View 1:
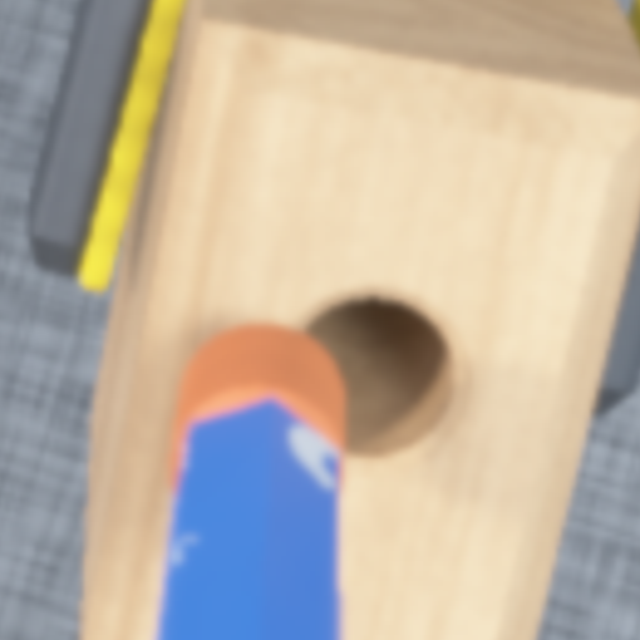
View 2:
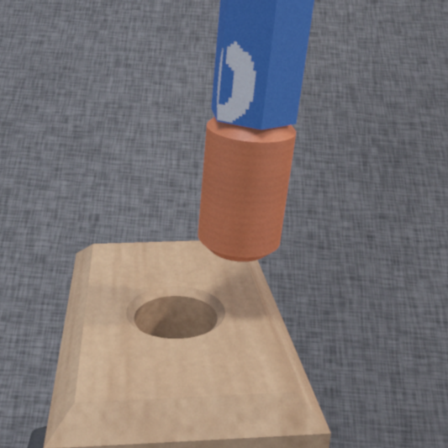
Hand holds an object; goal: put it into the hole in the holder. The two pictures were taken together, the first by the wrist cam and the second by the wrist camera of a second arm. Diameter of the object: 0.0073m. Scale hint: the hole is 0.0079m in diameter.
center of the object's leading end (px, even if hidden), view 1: [262, 395]
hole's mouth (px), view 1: [371, 383]
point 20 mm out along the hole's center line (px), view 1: [396, 544]
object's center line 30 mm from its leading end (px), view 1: [246, 629]
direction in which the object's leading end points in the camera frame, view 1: [0.04, -0.37, 0.93]
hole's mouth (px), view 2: [175, 310]
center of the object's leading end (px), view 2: [237, 247]
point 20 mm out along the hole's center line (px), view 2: [175, 99]
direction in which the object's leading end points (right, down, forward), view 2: [-0.06, 0.90, 0.44]
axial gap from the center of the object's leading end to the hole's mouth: 7 mm
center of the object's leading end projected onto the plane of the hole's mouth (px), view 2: [234, 313]
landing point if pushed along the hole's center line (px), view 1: [258, 345]
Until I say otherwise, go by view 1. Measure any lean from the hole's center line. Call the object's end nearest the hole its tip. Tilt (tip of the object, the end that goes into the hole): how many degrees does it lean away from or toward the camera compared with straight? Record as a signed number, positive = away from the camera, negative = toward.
3°
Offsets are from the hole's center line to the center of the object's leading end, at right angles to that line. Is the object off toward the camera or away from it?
toward
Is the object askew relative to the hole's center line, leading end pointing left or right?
right
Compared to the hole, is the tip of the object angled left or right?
Right.
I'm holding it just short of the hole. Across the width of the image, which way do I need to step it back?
To the right.
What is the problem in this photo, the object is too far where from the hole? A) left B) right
A
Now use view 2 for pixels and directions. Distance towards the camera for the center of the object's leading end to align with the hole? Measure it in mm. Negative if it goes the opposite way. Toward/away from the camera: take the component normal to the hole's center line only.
0
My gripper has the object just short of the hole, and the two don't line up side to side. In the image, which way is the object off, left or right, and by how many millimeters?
Right, 6 mm
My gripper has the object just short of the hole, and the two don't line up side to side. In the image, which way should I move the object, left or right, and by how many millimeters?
Left, 6 mm
